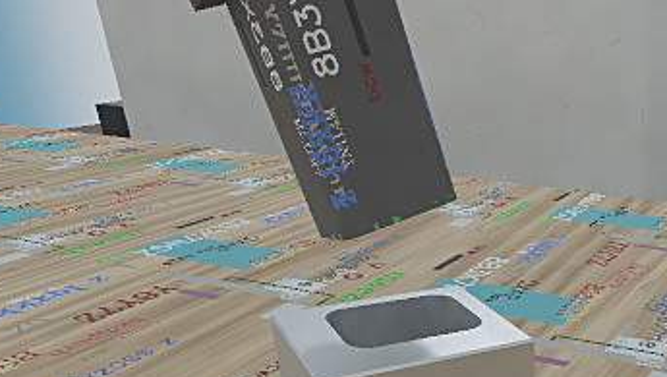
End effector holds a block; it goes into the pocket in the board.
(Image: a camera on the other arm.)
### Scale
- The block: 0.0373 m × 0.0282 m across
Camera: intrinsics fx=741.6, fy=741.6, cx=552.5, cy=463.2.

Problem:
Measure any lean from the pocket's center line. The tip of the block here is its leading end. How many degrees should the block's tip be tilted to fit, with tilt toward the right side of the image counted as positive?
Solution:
-15°
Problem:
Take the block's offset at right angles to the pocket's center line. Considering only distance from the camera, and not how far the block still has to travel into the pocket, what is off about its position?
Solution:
It is too far from the camera
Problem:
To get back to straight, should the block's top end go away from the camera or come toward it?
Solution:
Toward
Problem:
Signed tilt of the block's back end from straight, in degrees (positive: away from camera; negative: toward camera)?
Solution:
+6°
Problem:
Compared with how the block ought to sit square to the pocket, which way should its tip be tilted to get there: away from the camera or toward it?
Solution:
Away from the camera
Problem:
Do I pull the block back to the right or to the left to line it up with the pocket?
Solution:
right
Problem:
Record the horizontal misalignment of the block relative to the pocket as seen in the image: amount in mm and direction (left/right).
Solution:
2 mm left
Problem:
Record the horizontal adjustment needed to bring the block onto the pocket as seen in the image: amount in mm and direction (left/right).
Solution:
2 mm right
